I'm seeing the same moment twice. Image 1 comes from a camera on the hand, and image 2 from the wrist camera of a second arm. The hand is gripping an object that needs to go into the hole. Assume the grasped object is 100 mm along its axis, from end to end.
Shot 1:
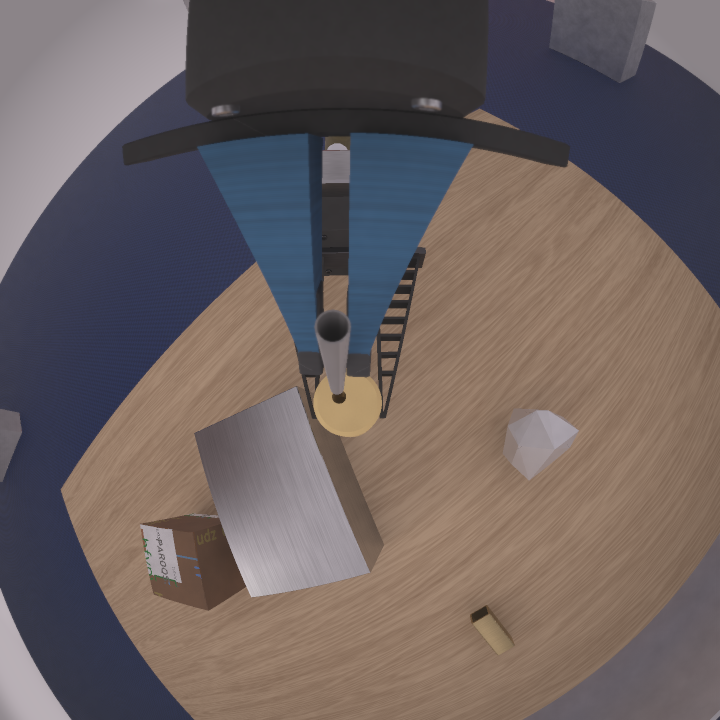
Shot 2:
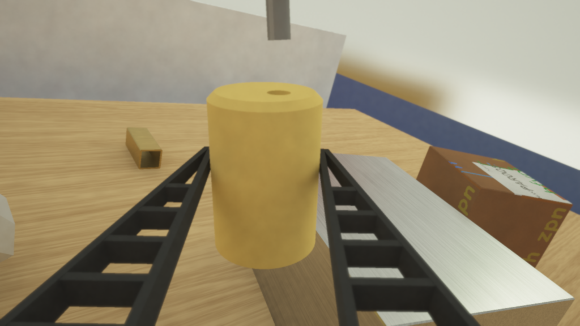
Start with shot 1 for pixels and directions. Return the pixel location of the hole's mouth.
[339, 396]

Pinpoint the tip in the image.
[337, 387]

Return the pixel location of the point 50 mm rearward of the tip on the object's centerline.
[335, 370]

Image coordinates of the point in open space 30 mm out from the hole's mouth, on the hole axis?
[334, 387]

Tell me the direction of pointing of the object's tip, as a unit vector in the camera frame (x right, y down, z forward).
[-0.06, 0.20, 0.98]

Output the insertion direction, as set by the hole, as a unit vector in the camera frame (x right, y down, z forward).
[0.00, 0.24, 0.97]

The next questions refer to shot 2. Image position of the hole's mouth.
[278, 92]

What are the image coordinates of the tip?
[279, 39]

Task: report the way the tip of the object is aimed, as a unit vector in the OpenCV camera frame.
[0.04, 0.94, 0.33]

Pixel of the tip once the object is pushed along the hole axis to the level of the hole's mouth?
[278, 94]

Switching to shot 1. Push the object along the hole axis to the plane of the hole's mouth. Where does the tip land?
[339, 392]

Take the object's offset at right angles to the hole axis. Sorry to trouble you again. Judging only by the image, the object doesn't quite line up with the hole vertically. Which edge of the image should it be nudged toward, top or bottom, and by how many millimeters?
Bottom, 2.4 mm

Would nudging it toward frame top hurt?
Yes

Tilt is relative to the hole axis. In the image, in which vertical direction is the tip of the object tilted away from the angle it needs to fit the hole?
Up

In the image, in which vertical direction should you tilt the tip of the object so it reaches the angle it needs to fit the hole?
Down

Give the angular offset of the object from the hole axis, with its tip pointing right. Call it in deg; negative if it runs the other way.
-3

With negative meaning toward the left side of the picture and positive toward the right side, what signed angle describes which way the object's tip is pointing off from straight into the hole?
-3°
